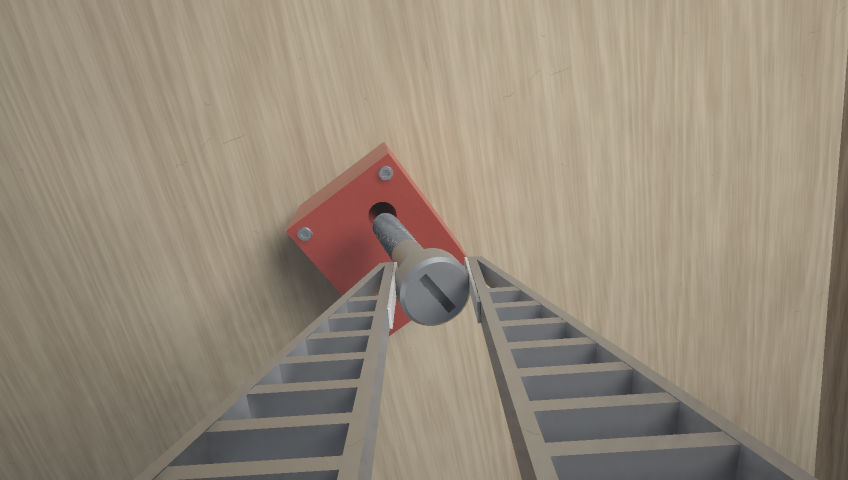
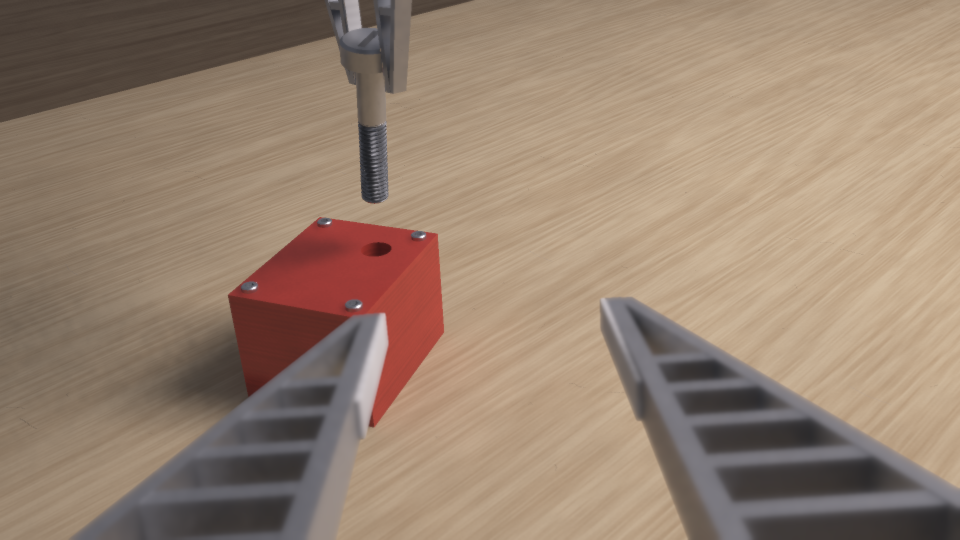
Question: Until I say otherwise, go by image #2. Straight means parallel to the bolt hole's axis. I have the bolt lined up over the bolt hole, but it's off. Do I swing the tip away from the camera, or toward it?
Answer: Toward the camera.

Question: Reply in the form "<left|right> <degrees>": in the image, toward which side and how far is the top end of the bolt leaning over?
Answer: right 3

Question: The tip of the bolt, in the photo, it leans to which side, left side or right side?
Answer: left

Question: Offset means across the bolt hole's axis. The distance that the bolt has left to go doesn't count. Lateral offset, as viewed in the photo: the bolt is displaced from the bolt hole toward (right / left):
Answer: Right
